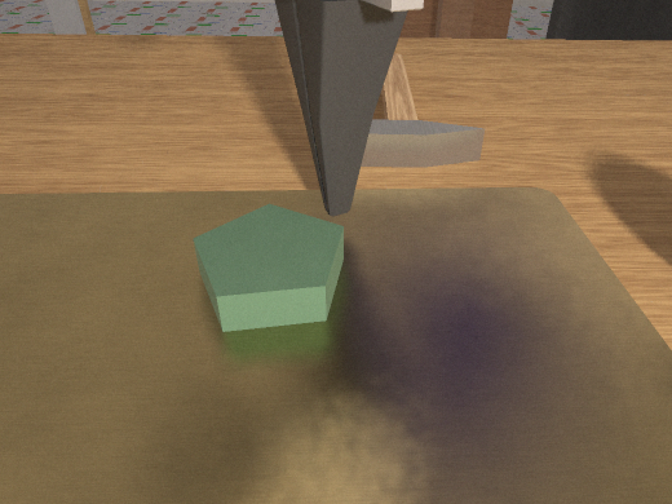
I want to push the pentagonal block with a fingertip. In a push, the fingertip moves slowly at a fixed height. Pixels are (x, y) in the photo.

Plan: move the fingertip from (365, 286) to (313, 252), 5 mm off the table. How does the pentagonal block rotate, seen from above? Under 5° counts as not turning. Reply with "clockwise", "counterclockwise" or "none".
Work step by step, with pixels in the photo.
In the photo, it goes mostly left.
The center of mass is at (272, 263). Projected to the push's height, it's at (273, 272).
The push's line passes above the center of mass.
Pushing left, above the center of mass, turns it counterclockwise.
Answer: counterclockwise
